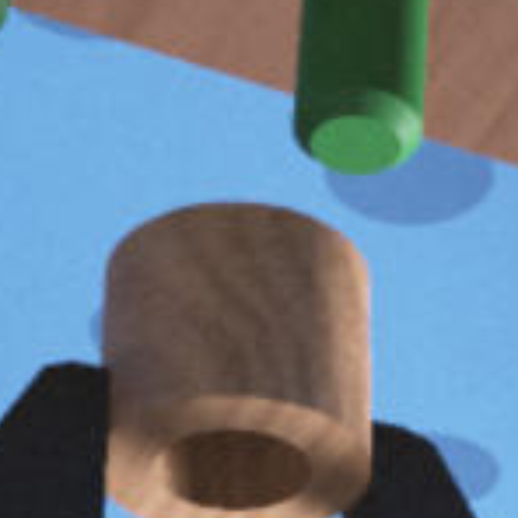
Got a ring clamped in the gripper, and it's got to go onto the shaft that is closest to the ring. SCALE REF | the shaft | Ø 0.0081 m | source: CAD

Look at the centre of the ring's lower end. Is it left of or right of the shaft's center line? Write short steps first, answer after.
Leading end at (237, 278), shaft at (356, 146)
Gap along the axis ≈ 11.2 mm
Pushed straight on, it lands at (250, 130)
Its miss has a component of 107.0 px left
Scale that way ≈ 16.24 px/mm
Offset = 107.0 / 16.24 = 6.6 mm
Final answer: left

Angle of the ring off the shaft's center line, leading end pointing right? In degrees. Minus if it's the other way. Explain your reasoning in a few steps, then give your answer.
Leading end at (237, 278)
10 mm back along its center line: (234, 421)
If it were straight, that would be at (224, 419)
The difference has a component of 10.0 px right
At about 17.53 px/mm, that's 10.0 / 17.53 = 0.6 mm
Its tail end leans asin(0.6 / 10) = 3° that way, so its leading end points left
Final answer: -3

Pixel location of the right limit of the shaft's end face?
(401, 149)

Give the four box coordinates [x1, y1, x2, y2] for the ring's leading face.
[104, 197, 369, 351]

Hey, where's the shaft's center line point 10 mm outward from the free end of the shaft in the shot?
(348, 277)

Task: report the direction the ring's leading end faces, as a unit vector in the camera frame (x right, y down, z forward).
[-0.01, -0.88, 0.48]

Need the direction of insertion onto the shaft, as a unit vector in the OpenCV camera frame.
[0.05, -0.87, 0.50]
